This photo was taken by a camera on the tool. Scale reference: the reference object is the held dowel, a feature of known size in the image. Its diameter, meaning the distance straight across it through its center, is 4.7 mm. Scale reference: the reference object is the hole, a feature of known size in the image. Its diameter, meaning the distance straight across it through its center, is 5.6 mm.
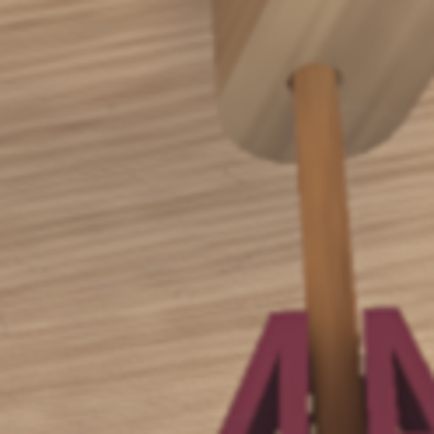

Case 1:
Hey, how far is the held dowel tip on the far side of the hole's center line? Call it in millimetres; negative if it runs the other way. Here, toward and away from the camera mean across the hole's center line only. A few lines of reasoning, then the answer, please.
Leading end at (314, 78), hole at (314, 81)
Gap along the axis ≈ 0.3 mm
Pushed straight in, it lands at (314, 76)
Its miss has a component of 5.5 px closer to the camera
Scale that way ≈ 6.23 px/mm
Offset = 5.5 / 6.23 = 0.9 mm
So: -0.9
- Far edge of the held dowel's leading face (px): (316, 93)
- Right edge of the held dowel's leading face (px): (337, 76)
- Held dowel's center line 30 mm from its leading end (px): (333, 333)
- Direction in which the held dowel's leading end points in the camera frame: [-0.06, -0.80, 0.59]
